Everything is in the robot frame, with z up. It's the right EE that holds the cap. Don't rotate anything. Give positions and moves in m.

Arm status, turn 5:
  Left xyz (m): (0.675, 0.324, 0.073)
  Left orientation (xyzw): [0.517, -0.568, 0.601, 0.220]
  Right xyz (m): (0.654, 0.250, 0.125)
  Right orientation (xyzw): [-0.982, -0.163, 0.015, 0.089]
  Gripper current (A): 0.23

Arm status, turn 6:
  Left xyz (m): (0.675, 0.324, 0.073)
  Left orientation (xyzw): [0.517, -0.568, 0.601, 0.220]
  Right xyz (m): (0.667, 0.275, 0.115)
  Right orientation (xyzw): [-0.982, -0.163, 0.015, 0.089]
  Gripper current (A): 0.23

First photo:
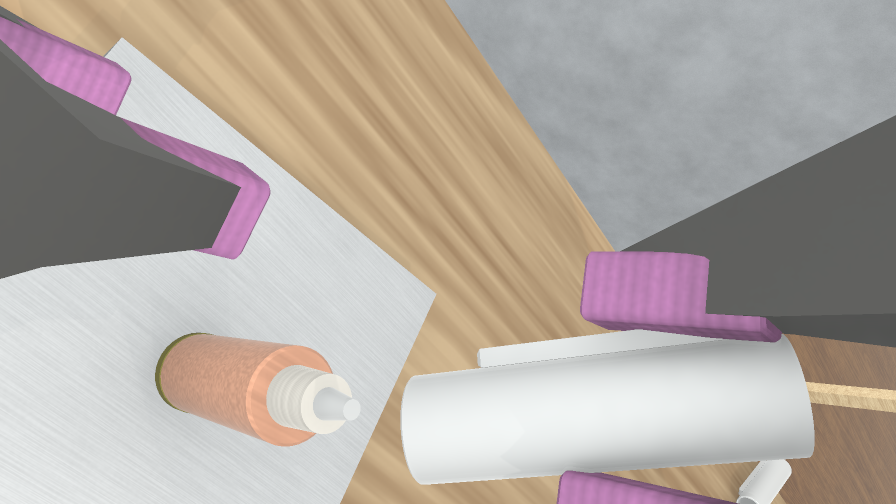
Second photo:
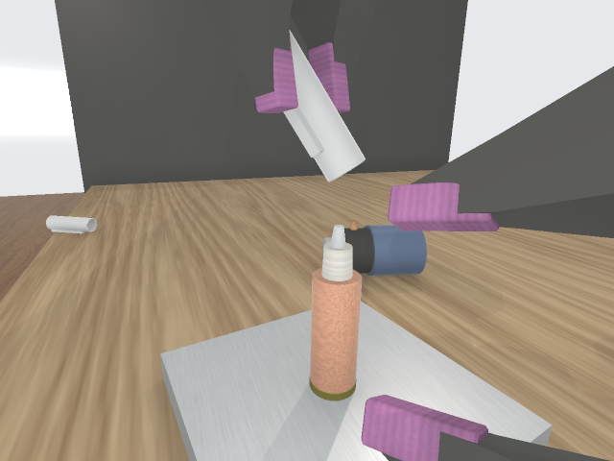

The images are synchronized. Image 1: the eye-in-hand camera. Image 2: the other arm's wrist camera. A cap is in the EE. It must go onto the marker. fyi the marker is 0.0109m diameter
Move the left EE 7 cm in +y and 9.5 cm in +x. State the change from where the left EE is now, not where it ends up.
(0.095, 0.070, 0.000)

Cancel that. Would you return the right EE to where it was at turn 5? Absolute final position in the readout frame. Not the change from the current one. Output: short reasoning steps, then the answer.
Now at (0.667, 0.275, 0.115)
Move by (-0.013, -0.025, 0.010)
x: 0.667 - 0.013 = 0.654
y: 0.275 - 0.025 = 0.250
z: 0.115 + 0.010 = 0.125
So: (0.654, 0.250, 0.125)

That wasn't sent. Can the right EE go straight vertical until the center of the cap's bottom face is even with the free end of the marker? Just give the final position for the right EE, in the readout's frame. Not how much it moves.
(0.667, 0.275, 0.096)
